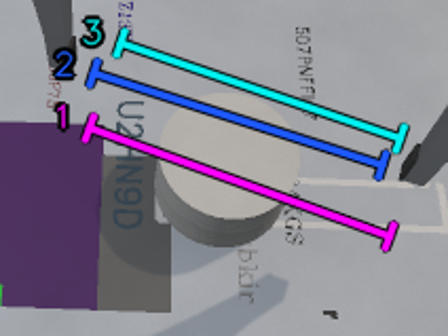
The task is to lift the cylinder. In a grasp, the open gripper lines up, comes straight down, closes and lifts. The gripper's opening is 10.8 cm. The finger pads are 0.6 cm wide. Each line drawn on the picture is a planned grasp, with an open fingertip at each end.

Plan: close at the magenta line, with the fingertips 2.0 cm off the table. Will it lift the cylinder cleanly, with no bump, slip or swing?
Yes
